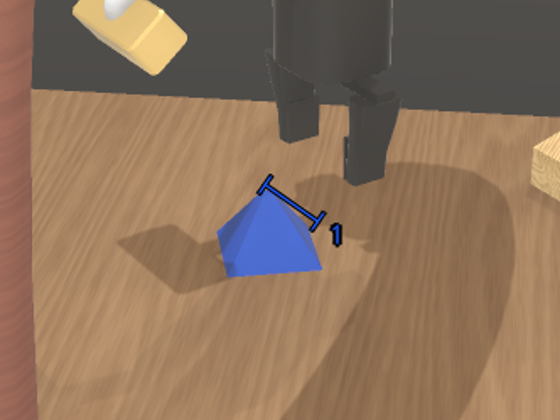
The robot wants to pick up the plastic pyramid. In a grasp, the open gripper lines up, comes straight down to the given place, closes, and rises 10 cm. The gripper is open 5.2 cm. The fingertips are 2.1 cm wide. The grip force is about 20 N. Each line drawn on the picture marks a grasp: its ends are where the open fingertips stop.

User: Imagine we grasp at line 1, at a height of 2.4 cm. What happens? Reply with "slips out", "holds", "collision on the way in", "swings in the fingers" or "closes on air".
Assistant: slips out
